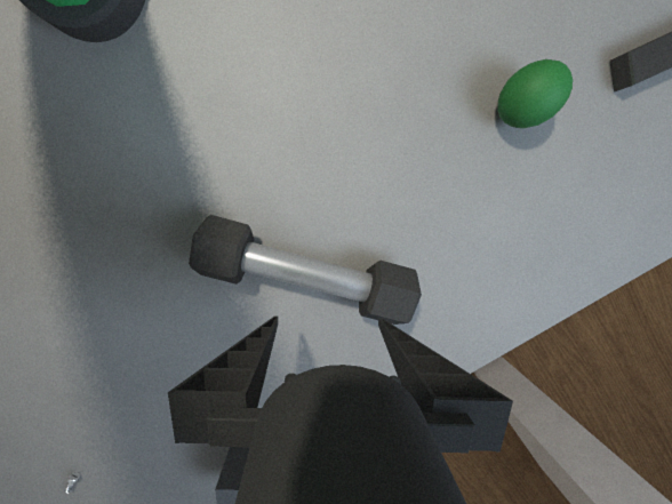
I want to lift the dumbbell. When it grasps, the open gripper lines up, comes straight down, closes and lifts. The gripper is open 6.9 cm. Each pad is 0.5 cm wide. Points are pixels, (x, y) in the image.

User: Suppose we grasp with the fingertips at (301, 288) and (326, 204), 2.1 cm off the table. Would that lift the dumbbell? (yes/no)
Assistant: yes
